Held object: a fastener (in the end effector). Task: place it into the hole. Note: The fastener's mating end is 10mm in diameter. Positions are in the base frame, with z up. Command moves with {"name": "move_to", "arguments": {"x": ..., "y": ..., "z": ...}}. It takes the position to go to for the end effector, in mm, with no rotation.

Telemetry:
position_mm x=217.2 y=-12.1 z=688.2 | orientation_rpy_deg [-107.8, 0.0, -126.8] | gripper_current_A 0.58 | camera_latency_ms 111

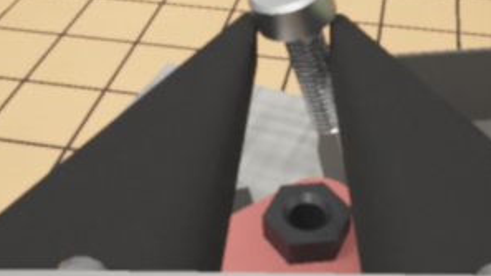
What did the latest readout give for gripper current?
0.58 A
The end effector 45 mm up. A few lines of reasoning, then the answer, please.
Now at x=217.2 y=-12.1 z=688.2
Move by x=0.0 y=0.0 z=45.0
x: 217.2 + 0.0 = 217.2
y: -12.1 + 0.0 = -12.1
z: 688.2 + 45.0 = 733.2
=> {"name": "move_to", "arguments": {"x": 217.2, "y": -12.1, "z": 733.2}}
